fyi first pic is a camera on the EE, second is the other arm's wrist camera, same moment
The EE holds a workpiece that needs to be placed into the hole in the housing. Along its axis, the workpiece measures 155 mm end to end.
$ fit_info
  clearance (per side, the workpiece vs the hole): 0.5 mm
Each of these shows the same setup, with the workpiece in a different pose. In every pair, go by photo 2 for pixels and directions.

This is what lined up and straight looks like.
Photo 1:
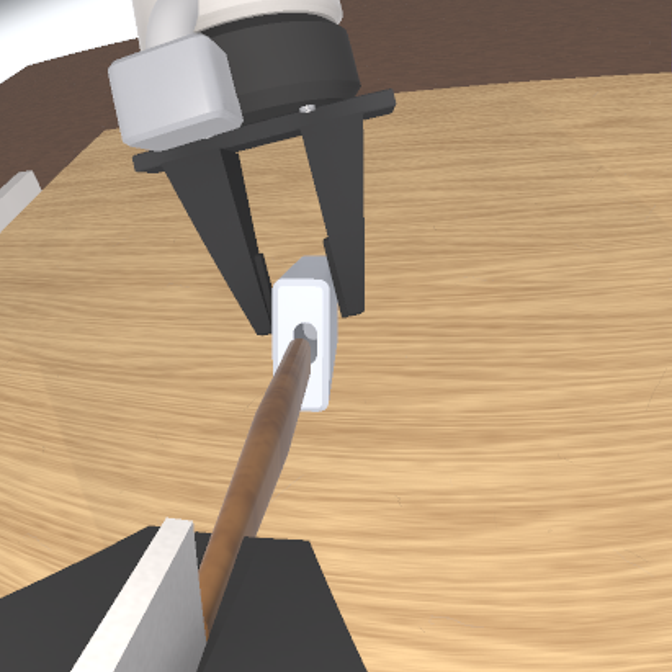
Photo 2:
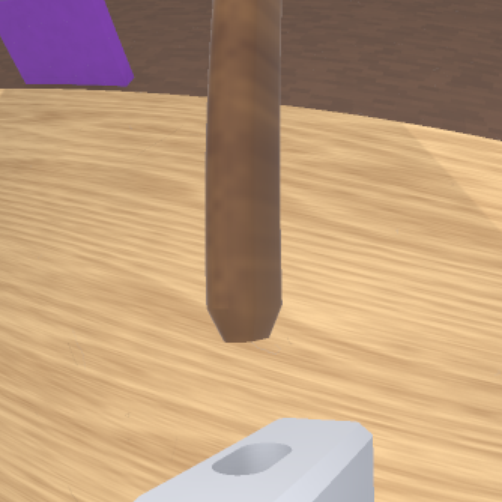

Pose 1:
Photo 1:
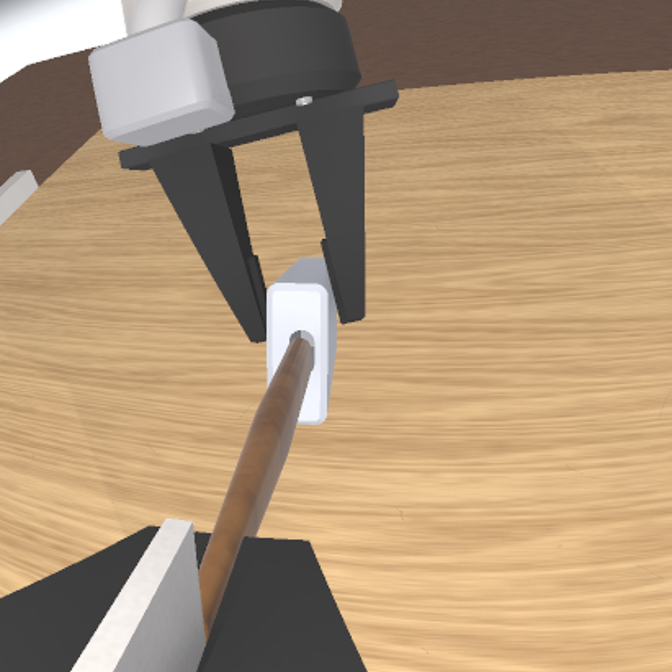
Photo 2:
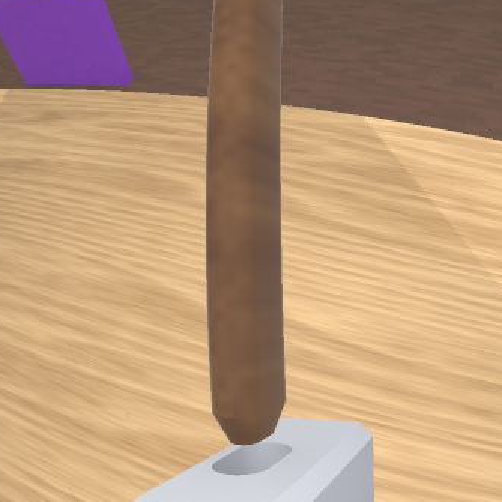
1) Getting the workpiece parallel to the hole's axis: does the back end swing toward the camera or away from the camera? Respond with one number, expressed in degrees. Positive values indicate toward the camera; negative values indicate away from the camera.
0
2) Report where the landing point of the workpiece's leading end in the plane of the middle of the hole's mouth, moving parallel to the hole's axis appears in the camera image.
(253, 457)

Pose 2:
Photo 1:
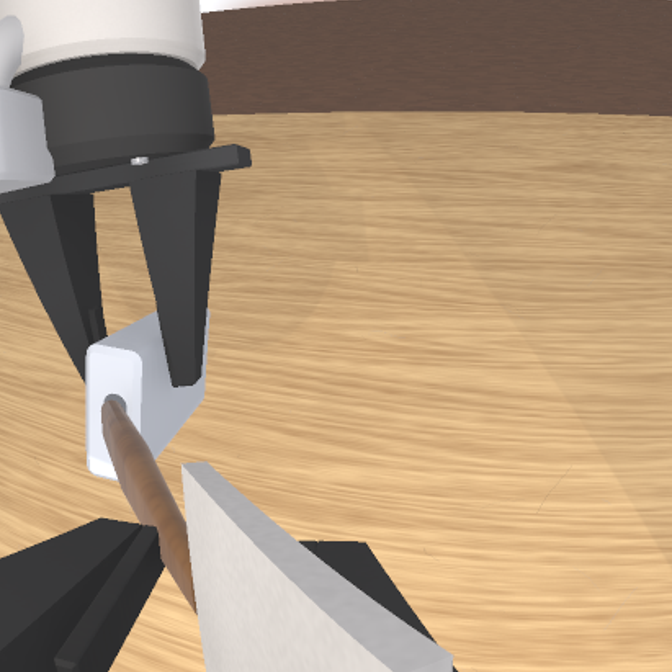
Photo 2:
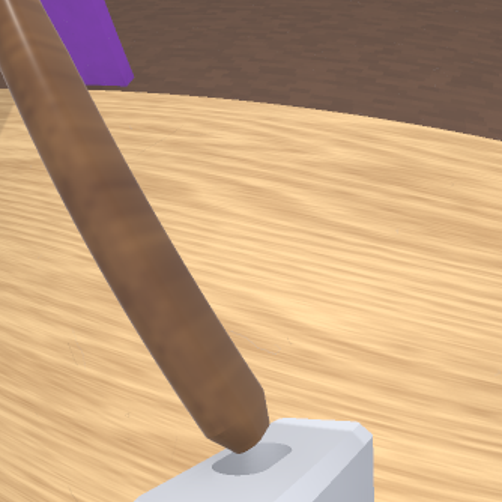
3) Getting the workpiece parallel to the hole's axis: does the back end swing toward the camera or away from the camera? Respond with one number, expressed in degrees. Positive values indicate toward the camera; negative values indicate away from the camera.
0
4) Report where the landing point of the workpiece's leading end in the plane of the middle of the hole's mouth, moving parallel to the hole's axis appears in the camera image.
(254, 456)

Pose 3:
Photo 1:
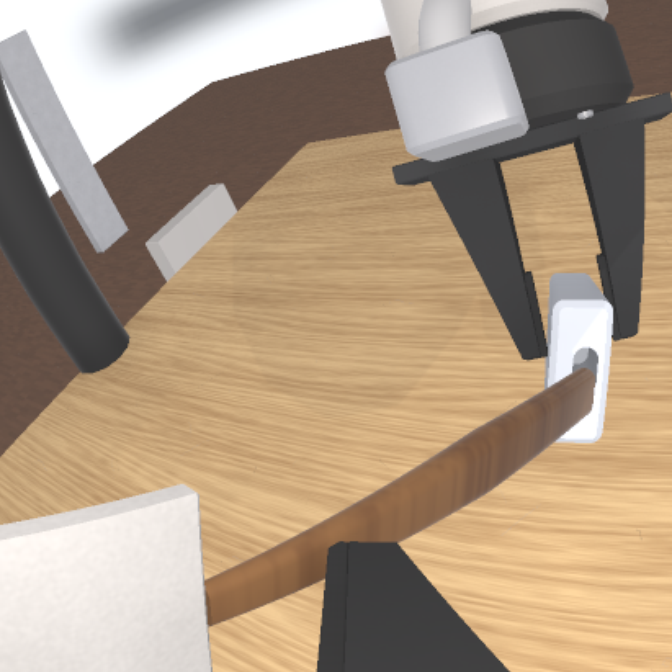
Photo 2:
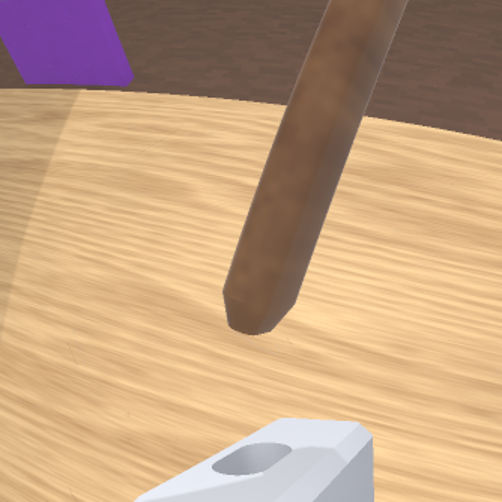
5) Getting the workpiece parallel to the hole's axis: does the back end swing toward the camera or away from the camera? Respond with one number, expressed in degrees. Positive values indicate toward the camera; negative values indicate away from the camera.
-12
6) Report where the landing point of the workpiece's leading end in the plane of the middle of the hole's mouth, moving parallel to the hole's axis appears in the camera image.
(256, 456)

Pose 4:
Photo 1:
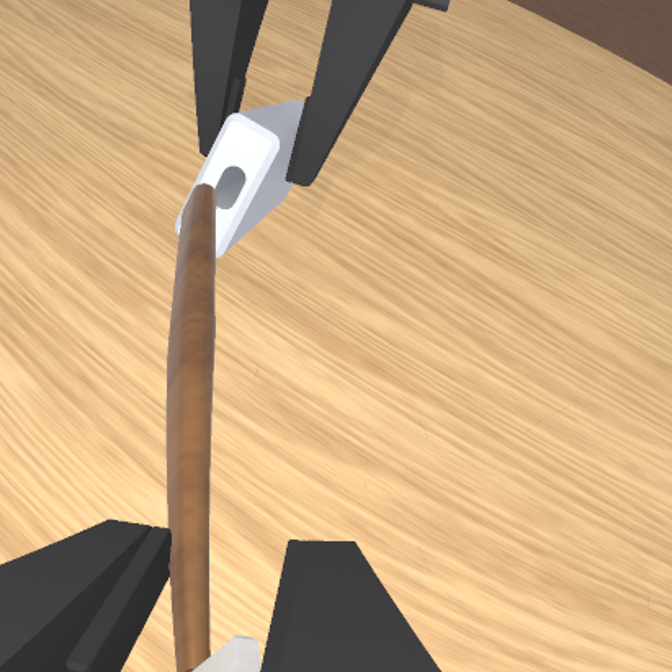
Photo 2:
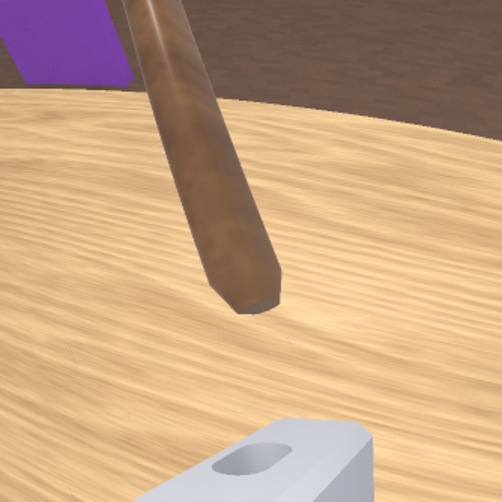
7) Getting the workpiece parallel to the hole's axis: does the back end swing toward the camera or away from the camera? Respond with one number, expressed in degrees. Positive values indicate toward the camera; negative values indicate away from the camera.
15
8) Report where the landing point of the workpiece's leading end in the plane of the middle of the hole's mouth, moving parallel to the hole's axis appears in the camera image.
(266, 459)

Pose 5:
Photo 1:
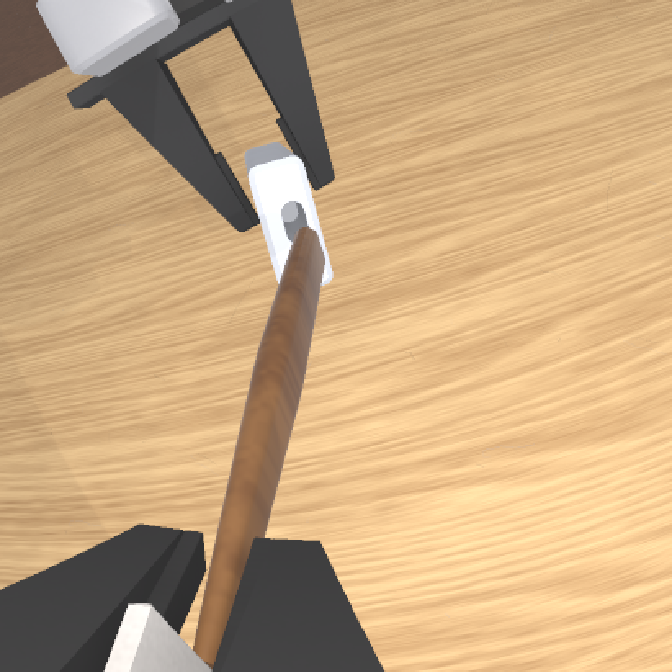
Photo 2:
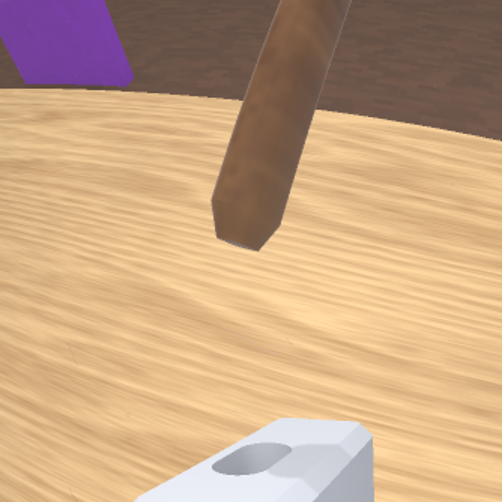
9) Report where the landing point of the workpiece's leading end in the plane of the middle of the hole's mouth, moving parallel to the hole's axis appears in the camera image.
(246, 454)
